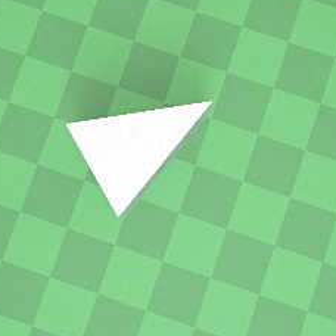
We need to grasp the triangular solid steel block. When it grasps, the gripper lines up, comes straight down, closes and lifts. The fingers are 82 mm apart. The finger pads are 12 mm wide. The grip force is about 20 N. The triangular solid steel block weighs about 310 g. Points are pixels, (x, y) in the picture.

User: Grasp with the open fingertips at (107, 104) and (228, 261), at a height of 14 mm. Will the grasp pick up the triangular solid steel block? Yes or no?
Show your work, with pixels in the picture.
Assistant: Way in: clear.
The fingers overlap it by 23 mm from their tips.
Width at the pads: 28 mm
Once gripped, the pads press on it about 20° from head-on.
Weight: about 310 g
Center of mass: (136, 150), 2 mm horizontally from the middle of where it's gripped
The pads can hold that.
Answer: Yes
